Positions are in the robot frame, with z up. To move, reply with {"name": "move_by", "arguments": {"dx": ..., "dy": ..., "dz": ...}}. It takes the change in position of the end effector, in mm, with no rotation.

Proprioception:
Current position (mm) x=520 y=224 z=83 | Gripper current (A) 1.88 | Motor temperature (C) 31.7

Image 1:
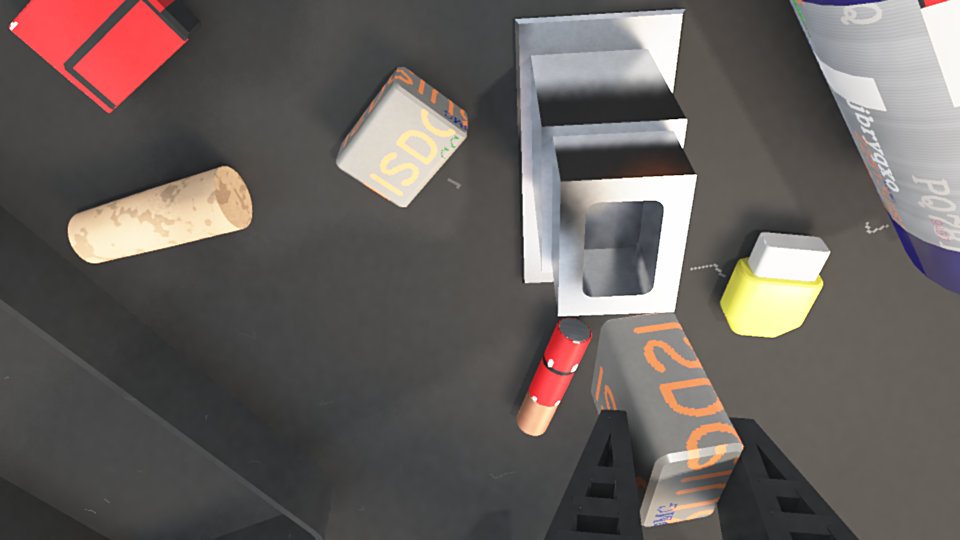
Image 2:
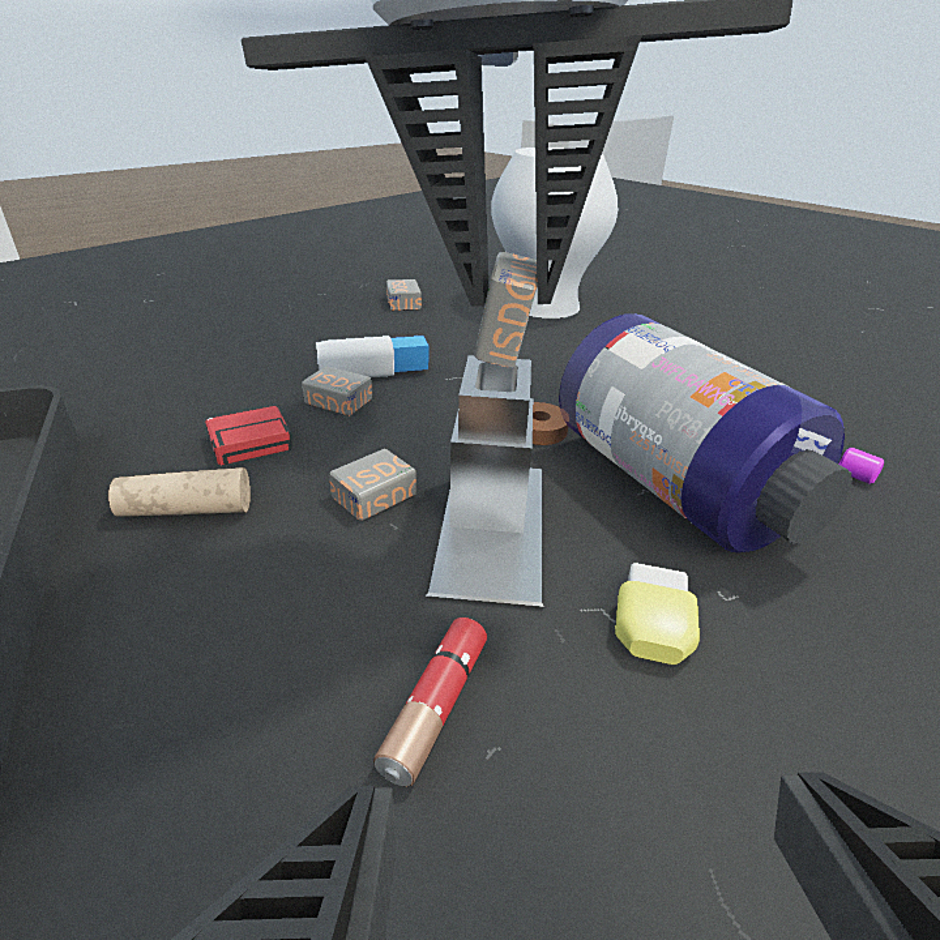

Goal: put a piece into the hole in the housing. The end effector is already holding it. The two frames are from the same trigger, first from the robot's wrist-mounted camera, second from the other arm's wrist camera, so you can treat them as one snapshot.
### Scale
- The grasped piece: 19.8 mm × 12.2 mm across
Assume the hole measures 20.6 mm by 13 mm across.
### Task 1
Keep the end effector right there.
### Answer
{"name": "move_by", "arguments": {"dx": 0, "dy": 0, "dz": 0}}
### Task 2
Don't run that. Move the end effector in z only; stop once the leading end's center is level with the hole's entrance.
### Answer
{"name": "move_by", "arguments": {"dx": 0, "dy": 0, "dz": -14}}
